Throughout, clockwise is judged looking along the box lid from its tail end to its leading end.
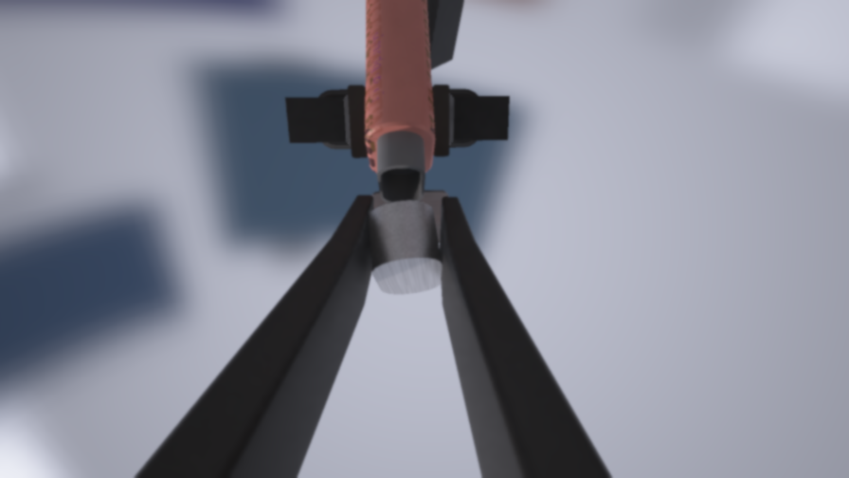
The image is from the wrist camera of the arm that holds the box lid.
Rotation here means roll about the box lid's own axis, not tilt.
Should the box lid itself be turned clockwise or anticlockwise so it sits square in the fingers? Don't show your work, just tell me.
Clockwise
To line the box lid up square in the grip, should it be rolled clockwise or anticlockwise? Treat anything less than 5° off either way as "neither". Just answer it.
neither
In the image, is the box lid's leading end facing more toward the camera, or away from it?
Away
